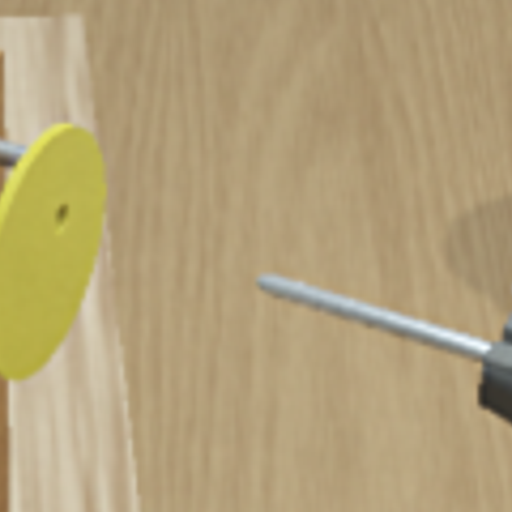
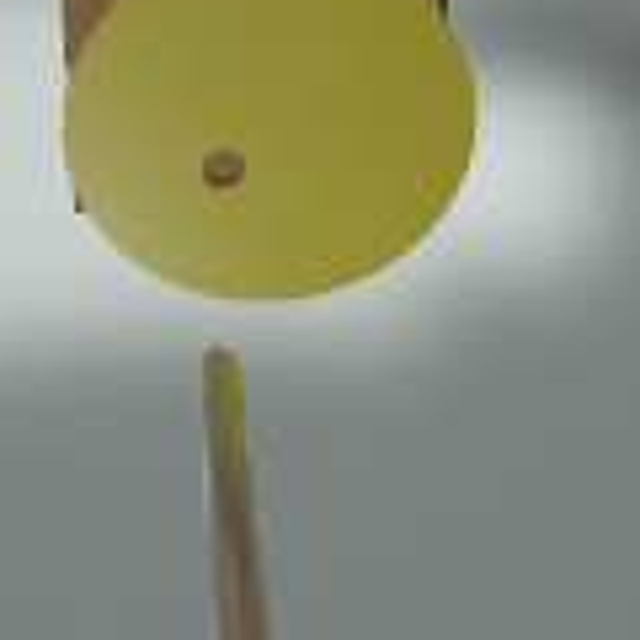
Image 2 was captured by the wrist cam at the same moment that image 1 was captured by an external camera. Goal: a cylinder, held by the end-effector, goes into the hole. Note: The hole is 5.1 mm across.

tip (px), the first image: (258, 281)
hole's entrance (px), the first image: (61, 218)
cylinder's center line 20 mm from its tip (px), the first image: (360, 313)
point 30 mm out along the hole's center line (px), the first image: (209, 258)
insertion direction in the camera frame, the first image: [-0.89, -0.24, 0.39]
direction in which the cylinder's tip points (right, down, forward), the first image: [-0.89, -0.28, 0.36]
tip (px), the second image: (217, 354)
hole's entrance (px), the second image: (223, 169)
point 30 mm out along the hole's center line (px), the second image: (240, 330)
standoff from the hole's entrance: 39 mm
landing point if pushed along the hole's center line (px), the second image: (199, 140)
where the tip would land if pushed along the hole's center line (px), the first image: (68, 229)
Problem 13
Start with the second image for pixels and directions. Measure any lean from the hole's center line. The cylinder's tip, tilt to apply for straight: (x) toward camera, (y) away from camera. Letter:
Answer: x
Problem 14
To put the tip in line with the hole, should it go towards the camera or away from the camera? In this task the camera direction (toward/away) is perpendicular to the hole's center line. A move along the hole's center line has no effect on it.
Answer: away
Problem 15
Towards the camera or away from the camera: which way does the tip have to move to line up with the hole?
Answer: away
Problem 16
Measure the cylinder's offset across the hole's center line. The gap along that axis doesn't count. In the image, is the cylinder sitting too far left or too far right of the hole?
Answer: Left
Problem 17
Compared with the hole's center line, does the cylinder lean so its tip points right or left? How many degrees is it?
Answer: 0°
